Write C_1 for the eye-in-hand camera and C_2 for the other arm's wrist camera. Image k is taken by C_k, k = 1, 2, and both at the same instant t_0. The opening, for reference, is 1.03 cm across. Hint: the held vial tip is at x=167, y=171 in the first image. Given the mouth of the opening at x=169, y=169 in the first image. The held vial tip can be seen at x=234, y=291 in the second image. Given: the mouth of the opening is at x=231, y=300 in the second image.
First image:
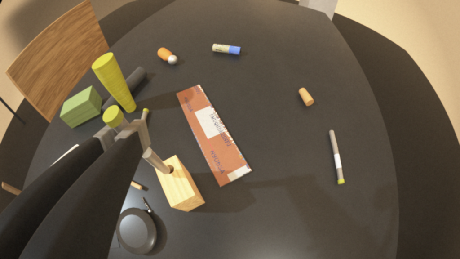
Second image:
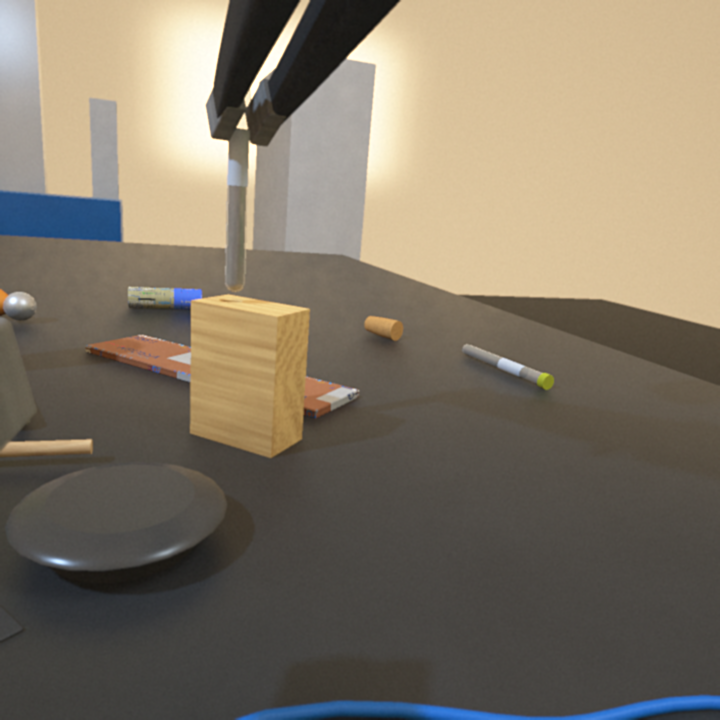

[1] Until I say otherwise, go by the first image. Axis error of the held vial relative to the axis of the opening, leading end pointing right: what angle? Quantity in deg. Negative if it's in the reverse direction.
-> 0.0
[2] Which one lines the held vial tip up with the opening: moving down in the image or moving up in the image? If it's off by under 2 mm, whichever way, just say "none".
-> Up
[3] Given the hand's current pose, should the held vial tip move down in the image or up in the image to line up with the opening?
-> Up
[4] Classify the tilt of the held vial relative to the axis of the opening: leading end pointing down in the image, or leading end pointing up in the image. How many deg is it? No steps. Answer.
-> 0.0°
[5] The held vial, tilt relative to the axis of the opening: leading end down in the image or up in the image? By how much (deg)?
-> 0.0°
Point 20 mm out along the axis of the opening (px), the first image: x=162, y=162
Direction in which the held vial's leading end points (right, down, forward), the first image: [-0.02, 0.52, 0.86]
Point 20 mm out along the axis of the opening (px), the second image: x=232, y=259
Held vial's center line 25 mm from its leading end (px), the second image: x=236, y=238
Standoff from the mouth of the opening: 5 mm
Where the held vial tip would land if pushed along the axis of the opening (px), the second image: x=234, y=302
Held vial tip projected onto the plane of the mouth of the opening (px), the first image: x=168, y=173
